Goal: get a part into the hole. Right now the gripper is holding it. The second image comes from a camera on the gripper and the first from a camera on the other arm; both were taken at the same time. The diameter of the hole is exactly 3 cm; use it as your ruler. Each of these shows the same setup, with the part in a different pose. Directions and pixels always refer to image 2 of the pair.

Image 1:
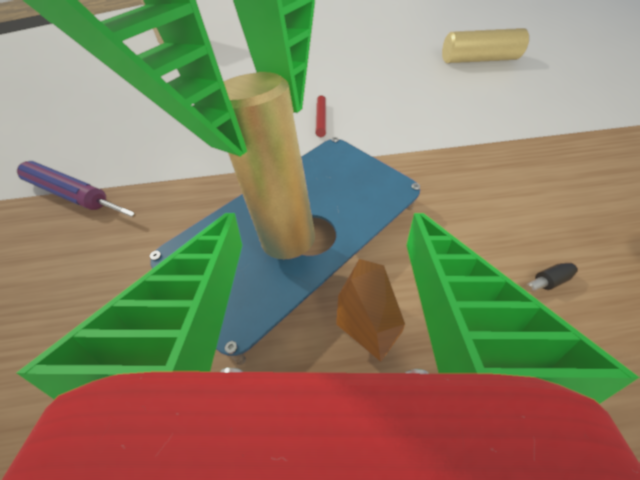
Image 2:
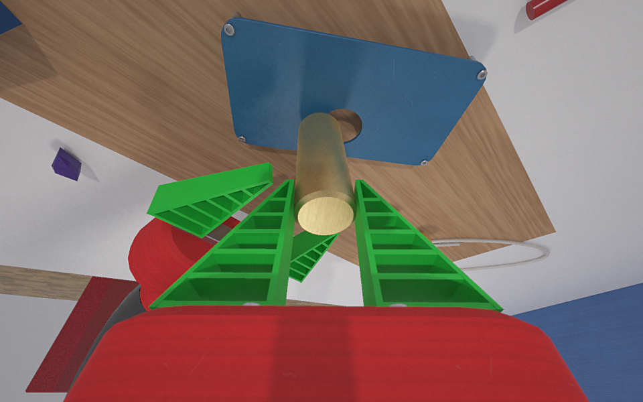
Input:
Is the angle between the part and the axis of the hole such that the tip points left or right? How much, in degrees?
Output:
Left, 3°
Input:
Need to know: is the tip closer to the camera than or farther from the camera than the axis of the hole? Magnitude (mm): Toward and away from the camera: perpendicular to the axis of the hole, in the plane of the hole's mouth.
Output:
Closer, 3.3 mm
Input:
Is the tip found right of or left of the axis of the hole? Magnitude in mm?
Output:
Left, 15.4 mm

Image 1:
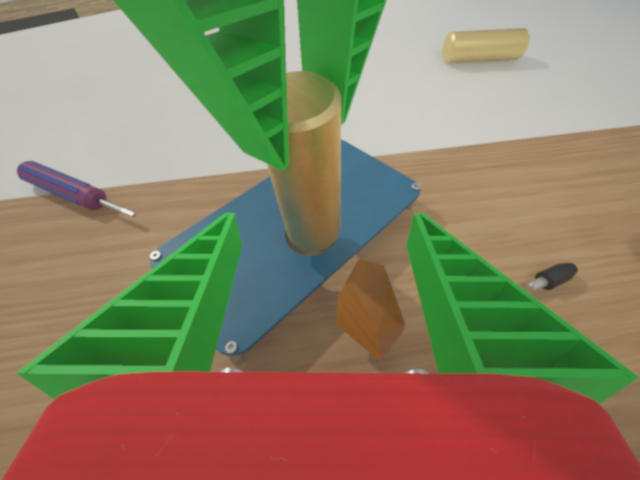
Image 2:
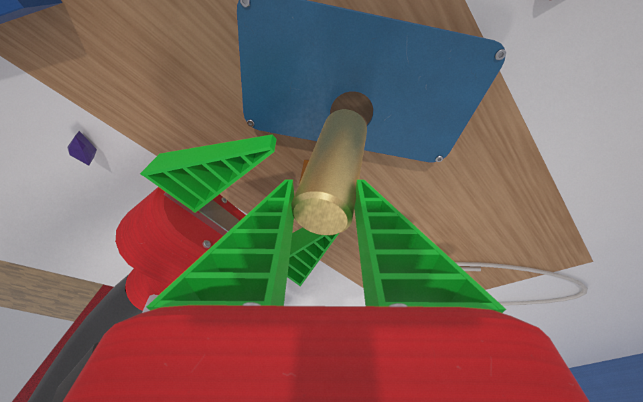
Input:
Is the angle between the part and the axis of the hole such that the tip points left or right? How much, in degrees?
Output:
Right, 7°
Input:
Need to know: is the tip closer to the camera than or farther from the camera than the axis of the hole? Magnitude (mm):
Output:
Farther, 5.1 mm
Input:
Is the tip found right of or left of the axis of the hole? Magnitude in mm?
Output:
Left, 3.8 mm

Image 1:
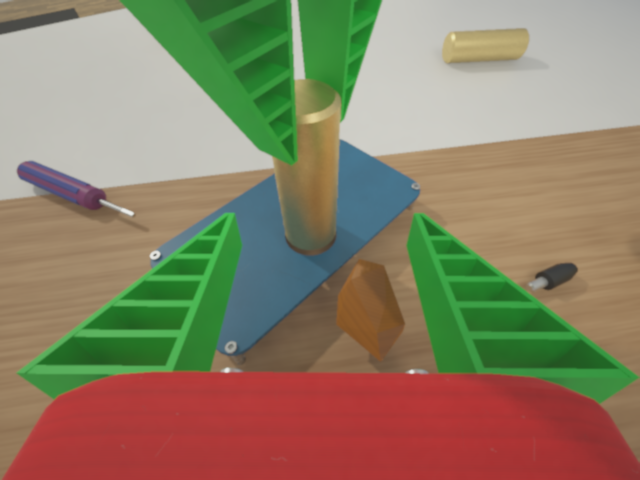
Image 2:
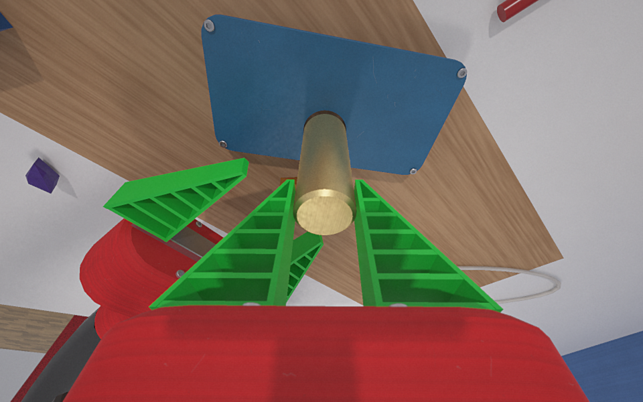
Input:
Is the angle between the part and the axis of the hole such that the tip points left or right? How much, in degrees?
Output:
0°
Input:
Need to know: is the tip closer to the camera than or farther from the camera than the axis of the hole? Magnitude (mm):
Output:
0.0 mm
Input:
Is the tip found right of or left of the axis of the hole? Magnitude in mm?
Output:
0.0 mm

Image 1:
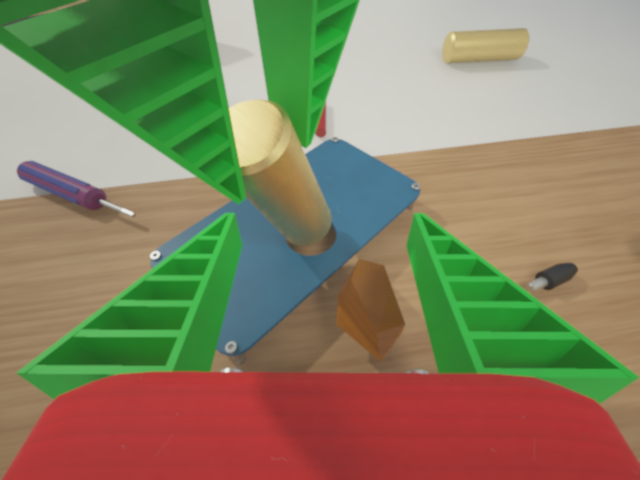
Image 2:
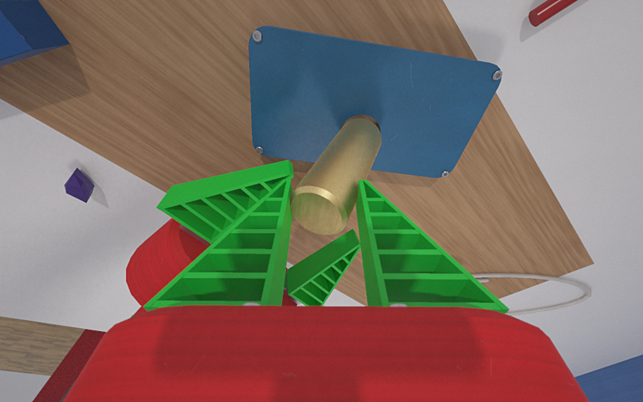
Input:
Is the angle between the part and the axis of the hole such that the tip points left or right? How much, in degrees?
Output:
Right, 20°
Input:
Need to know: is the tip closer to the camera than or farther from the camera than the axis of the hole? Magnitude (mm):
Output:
Closer, 2.3 mm

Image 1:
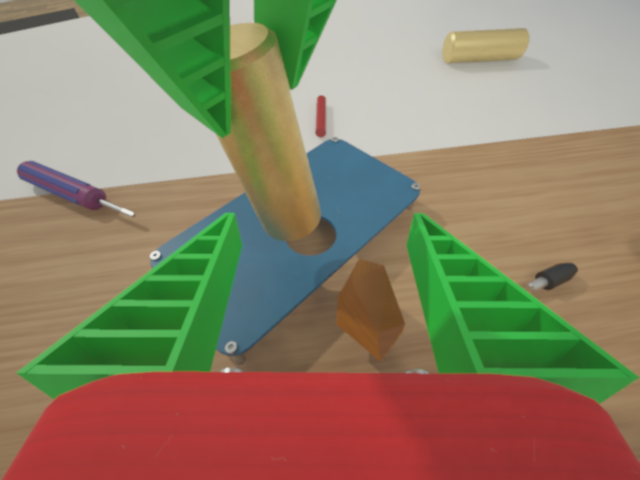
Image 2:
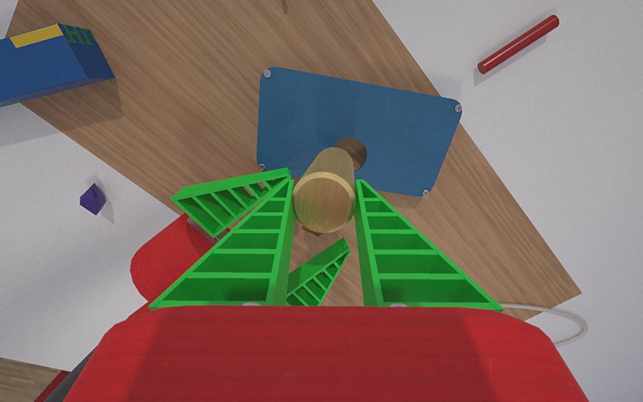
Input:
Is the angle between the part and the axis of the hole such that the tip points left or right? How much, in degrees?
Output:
Right, 4°
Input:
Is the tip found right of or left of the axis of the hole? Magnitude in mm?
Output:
Left, 13.4 mm
